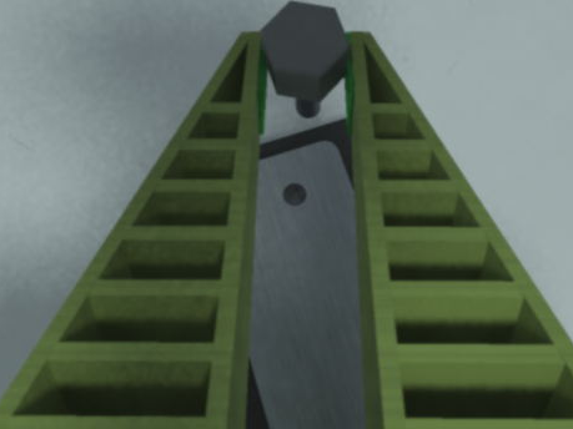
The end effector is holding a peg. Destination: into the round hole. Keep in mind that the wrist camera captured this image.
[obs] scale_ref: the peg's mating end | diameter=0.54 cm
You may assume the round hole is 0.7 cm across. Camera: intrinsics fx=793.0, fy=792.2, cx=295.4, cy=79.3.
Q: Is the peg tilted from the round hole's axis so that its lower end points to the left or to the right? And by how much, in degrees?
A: 1° right

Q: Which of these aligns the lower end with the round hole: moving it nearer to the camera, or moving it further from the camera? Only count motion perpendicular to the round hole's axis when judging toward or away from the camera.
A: further

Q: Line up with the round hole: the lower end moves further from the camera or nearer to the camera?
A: further
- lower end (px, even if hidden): (308, 107)
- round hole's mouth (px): (294, 194)
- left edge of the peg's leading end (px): (297, 107)
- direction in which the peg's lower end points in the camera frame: [0.03, 0.42, 0.91]
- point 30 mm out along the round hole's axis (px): (293, 161)
